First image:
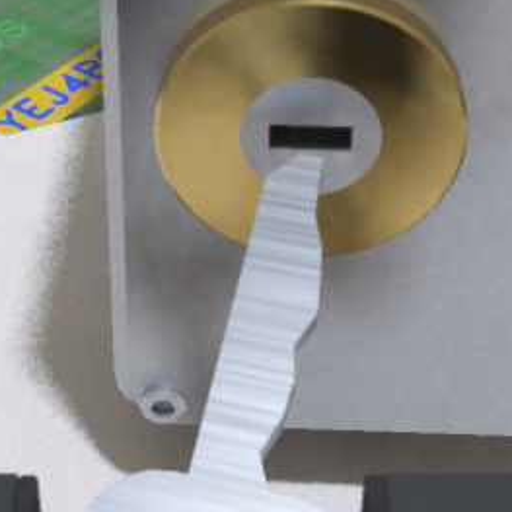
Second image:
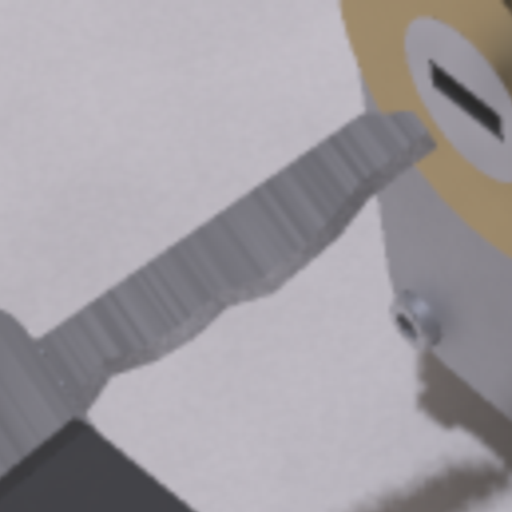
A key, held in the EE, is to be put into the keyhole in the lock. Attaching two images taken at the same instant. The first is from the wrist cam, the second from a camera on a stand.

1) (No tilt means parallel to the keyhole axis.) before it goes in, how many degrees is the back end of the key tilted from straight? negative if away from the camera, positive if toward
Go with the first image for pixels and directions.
-16°

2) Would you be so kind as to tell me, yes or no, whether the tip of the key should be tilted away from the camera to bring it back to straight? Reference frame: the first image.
Yes

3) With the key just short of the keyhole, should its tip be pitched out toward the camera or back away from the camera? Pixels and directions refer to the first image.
Back away from the camera

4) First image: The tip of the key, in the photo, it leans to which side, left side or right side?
right
